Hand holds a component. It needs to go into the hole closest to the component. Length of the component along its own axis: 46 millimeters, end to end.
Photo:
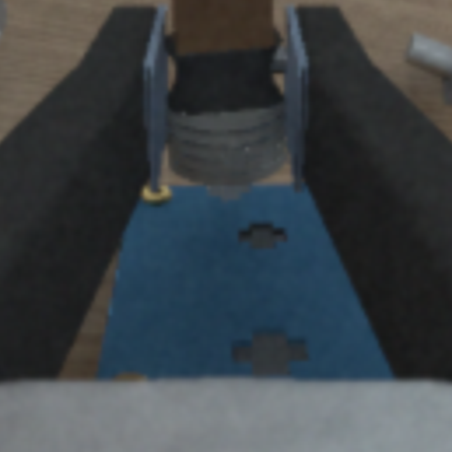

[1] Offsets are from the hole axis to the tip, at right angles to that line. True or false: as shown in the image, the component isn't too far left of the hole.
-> False

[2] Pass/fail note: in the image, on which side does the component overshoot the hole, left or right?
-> Left

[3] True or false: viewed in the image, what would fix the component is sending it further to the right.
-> True

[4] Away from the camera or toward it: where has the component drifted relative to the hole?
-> Away from it
